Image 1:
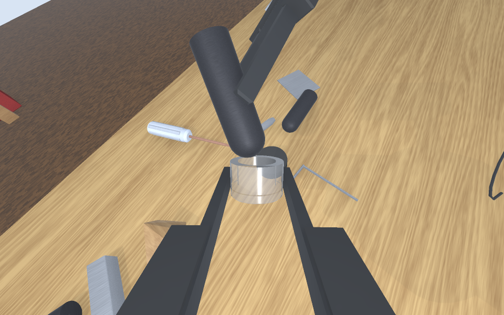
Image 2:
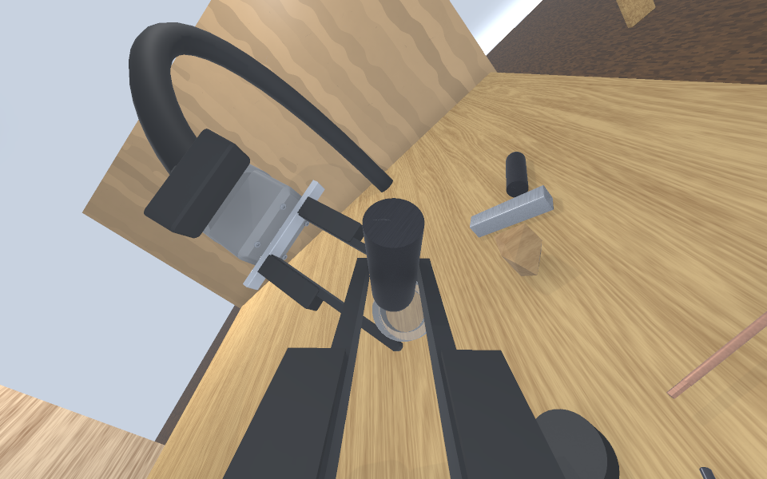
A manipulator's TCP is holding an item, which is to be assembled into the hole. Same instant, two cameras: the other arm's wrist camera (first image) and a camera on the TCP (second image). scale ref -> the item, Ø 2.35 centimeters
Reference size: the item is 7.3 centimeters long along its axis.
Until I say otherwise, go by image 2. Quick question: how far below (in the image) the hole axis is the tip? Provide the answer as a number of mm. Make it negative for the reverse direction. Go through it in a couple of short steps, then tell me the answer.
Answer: Tip at (393, 298), hole at (402, 308)
Gap along the axis ≈ 4.6 mm
Pushed straight in, it lands at (394, 298)
Its miss has a component of 10.1 px up in the image
Scale that way ≈ 1.72 px/mm
Offset = 10.1 / 1.72 = 5.9 mm
Final answer: -5.9

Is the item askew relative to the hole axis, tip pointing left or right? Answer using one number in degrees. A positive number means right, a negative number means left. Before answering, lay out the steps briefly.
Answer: Tip at (393, 298)
50 mm back along its center line: (393, 253)
If it were straight, that would be at (372, 287)
The difference has a component of 19.3 px right
At about 2.26 px/mm, that's 19.3 / 2.26 = 8.5 mm
Its rear end leans asin(8.5 / 50) = 10° that way, so its tip points left
Final answer: -10

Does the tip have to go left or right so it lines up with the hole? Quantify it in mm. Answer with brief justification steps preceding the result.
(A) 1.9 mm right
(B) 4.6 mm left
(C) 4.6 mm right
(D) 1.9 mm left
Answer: Tip at (393, 298), hole at (402, 308)
Gap along the axis ≈ 4.6 mm
Pushed straight in, it lands at (394, 298)
Its miss has a component of 7.7 px left
Scale that way ≈ 1.67 px/mm
Offset = 7.7 / 1.67 = 4.6 mm
Final answer: C

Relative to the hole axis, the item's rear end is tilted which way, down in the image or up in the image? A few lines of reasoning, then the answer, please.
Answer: Tip at (393, 298)
50 mm back along its center line: (393, 253)
If it were straight, that would be at (372, 287)
The difference has a component of 34.0 px up in the image
At about 2.28 px/mm, that's 34.0 / 2.28 = 14.9 mm
Its rear end leans asin(14.9 / 50) = 17° that way, so its tip points down in the image
Final answer: Up
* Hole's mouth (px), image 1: (256, 160)
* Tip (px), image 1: (252, 156)
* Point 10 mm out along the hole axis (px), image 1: (256, 146)
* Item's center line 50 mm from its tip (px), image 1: (224, 78)
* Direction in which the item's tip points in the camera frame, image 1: [0.34, 0.92, 0.20]
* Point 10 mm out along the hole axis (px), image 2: (399, 307)
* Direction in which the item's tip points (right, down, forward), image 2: [0.03, 0.56, 0.83]
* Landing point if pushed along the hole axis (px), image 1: (252, 162)

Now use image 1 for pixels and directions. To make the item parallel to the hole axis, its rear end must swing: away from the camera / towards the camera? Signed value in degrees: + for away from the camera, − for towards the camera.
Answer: 1

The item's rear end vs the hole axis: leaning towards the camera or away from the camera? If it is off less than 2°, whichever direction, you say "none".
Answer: none
